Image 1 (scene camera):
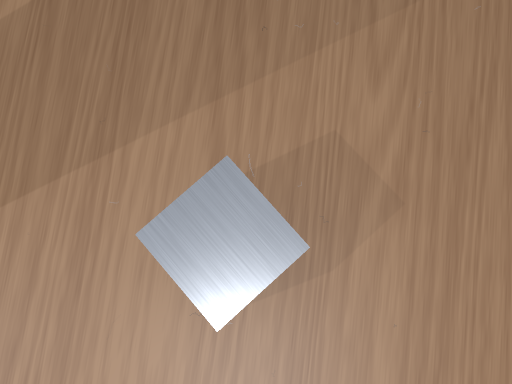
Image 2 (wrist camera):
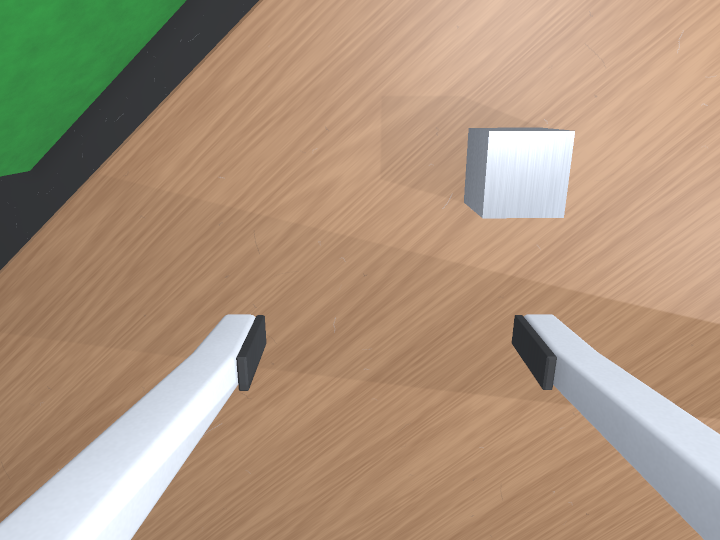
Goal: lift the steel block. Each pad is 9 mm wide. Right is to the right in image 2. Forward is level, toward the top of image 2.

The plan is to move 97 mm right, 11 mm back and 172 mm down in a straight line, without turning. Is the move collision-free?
Yes.
